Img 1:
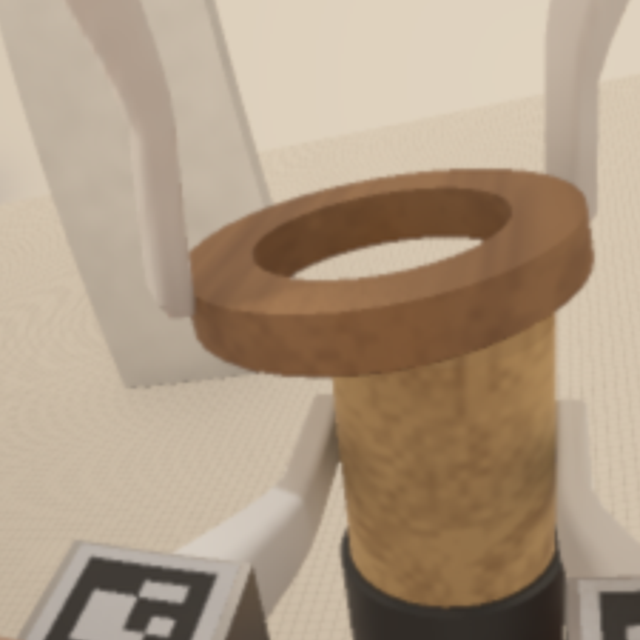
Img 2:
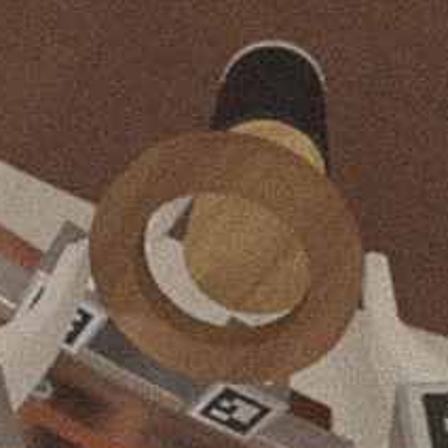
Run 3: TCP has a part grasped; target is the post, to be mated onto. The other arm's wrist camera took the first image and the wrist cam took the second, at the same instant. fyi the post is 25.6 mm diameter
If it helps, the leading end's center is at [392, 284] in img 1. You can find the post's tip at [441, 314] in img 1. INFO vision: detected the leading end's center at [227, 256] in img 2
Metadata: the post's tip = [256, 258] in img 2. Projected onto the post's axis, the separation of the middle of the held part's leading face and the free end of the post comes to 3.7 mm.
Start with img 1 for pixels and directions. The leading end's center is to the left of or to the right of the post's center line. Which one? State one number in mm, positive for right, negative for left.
-5.3

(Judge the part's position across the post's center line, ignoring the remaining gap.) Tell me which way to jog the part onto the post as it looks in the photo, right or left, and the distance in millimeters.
Right, 5.3 millimeters

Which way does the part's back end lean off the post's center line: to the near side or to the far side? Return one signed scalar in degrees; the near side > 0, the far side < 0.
-2.1

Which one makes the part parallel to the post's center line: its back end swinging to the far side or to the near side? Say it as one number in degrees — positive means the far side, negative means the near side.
-2.1

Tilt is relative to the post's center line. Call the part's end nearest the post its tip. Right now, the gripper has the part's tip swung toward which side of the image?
Right

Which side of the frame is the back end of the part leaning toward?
Left
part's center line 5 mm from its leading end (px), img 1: [383, 241]
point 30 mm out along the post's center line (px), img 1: [433, 45]
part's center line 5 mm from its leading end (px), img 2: [221, 270]
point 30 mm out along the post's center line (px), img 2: [245, 375]
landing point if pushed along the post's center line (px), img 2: [229, 244]
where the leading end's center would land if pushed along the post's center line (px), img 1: [393, 314]

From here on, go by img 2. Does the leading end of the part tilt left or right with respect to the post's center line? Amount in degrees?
right, 6.6°

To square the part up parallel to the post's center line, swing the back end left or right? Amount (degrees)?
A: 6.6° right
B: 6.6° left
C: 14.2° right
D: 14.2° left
A
